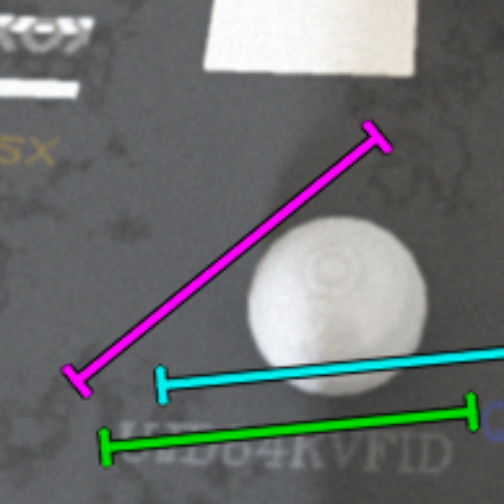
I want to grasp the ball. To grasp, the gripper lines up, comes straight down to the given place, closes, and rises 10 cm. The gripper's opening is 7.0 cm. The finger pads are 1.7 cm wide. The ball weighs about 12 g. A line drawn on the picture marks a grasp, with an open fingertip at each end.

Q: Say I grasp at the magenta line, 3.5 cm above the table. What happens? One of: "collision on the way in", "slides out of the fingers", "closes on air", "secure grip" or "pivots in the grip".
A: closes on air
